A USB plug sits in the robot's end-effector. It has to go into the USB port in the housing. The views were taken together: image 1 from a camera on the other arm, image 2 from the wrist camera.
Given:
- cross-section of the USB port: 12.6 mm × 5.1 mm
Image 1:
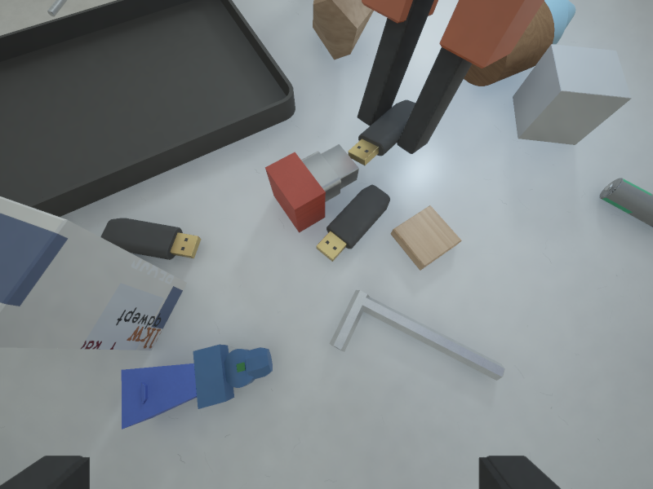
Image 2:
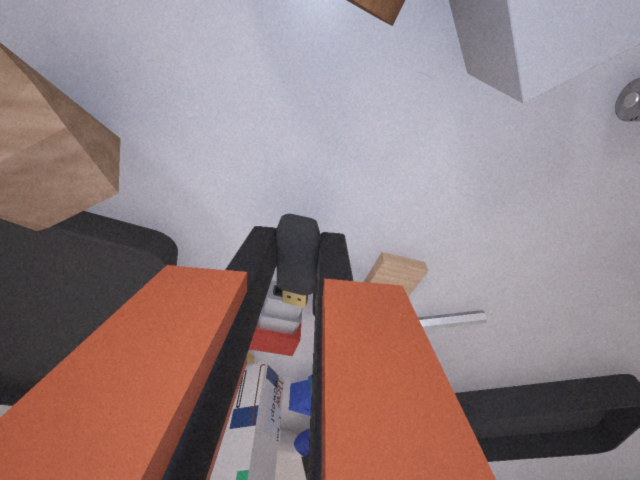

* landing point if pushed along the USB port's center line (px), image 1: [353, 160]
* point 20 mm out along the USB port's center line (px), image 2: [296, 266]
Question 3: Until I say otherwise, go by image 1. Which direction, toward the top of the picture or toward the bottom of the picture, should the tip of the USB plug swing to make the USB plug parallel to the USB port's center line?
up
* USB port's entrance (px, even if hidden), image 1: [347, 162]
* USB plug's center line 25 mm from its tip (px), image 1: [385, 132]
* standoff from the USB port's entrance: 2 mm
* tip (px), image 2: [295, 302]
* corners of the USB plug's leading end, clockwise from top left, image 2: [285, 296], [307, 301], [305, 308], [282, 302]
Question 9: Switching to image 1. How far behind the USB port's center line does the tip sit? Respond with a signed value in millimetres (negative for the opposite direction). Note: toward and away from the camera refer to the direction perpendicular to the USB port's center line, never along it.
-8
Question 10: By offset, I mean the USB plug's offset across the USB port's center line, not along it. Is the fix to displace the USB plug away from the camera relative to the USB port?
Yes
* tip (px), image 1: [356, 158]
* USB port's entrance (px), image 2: [287, 292]
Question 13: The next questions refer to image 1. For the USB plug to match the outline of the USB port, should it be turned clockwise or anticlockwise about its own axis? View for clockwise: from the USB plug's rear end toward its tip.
anticlockwise
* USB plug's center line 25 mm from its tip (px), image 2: [296, 266]
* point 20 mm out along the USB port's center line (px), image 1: [376, 146]
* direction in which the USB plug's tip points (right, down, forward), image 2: [-0.08, 0.77, 0.63]
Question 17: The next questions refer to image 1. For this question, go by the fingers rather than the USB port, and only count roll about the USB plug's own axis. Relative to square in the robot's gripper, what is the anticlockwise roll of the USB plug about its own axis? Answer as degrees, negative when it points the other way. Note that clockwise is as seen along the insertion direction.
-12
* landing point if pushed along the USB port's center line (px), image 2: [294, 304]
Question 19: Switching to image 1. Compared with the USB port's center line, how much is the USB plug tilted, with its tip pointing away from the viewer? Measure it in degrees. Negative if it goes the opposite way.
-7
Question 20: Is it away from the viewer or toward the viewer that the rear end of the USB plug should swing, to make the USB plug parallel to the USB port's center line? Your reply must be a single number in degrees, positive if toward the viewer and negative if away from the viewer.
7
